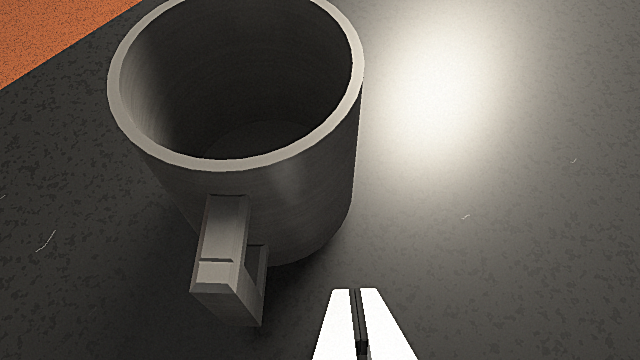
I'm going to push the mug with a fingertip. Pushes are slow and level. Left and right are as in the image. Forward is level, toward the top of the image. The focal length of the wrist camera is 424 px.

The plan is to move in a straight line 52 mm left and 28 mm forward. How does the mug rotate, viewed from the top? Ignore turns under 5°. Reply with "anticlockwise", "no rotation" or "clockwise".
clockwise

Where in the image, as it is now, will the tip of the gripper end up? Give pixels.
[223, 225]

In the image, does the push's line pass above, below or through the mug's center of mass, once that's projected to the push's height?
Below it

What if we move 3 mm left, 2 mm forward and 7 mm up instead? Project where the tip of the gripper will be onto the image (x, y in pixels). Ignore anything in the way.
[347, 283]
